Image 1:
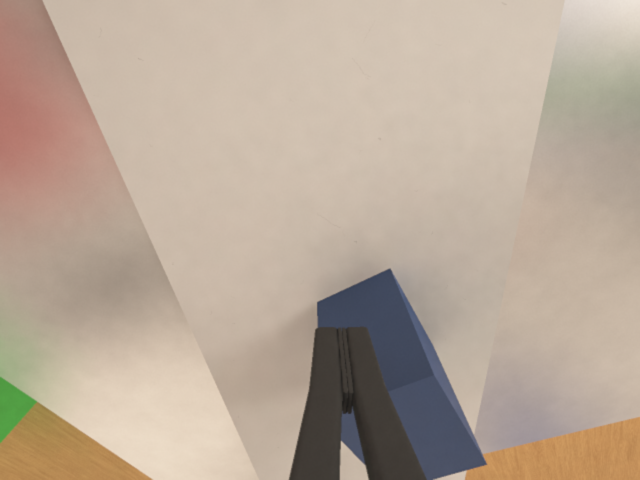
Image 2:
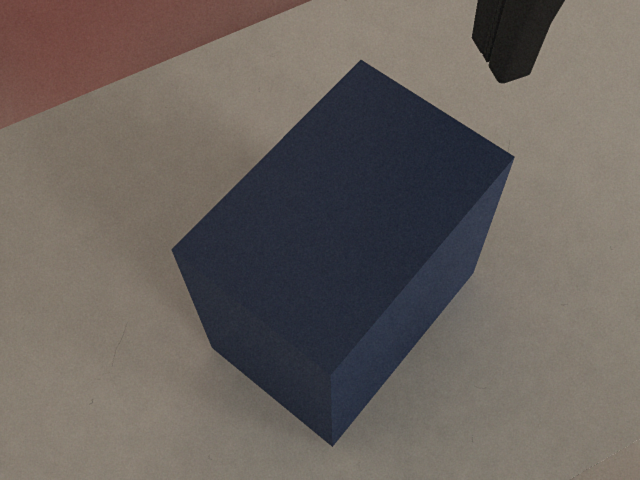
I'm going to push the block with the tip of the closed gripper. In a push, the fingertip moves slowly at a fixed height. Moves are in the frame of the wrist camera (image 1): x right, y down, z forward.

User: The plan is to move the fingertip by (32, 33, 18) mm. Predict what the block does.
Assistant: It slides, and turns clockwise by about 15° (seen from above).

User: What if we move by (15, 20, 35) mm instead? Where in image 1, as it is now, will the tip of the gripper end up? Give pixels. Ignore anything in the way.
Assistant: (362, 352)
